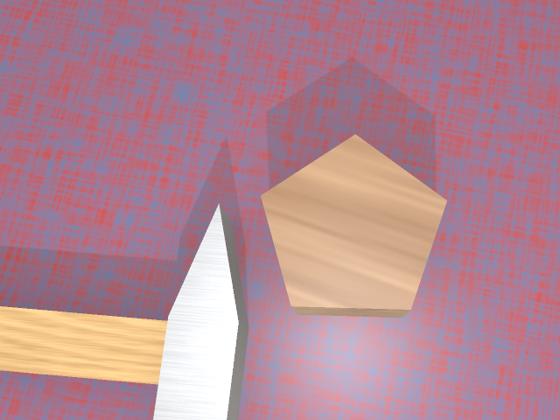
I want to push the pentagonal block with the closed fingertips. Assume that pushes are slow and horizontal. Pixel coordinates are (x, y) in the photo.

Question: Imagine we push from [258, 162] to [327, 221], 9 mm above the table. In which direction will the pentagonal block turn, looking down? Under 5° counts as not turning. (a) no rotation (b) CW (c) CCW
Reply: a
